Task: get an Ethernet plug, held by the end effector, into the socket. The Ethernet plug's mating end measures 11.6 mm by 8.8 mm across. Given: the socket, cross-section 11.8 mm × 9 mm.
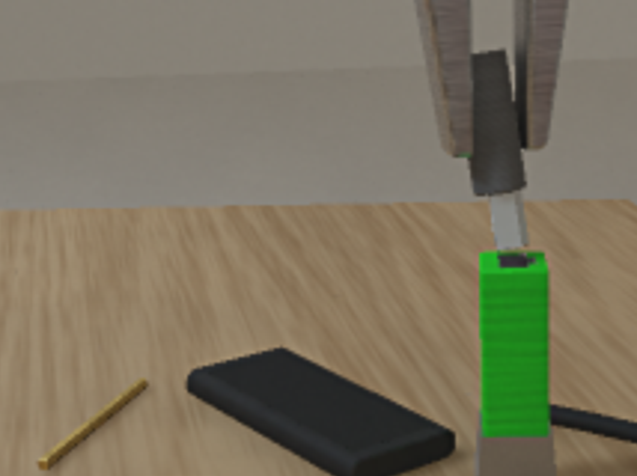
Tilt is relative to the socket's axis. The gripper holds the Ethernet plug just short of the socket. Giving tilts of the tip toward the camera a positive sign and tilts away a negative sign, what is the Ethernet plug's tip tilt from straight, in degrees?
+9°
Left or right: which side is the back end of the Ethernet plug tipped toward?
Left
